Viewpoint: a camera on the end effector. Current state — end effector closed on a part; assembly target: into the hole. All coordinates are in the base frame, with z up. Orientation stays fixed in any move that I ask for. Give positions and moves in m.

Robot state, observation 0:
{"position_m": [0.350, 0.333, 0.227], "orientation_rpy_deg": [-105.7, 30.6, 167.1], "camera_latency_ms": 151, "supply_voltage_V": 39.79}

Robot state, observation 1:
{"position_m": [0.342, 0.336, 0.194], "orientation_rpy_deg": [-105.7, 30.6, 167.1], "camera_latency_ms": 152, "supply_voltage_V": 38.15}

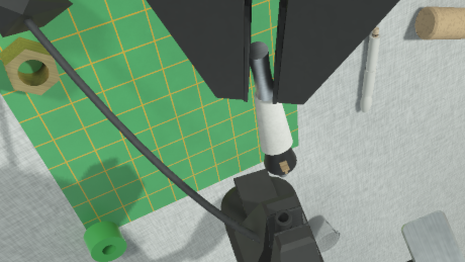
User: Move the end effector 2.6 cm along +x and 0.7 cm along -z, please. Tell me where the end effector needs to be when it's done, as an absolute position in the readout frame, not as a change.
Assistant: [0.368, 0.336, 0.187]
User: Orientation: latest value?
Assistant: [-105.7, 30.6, 167.1]
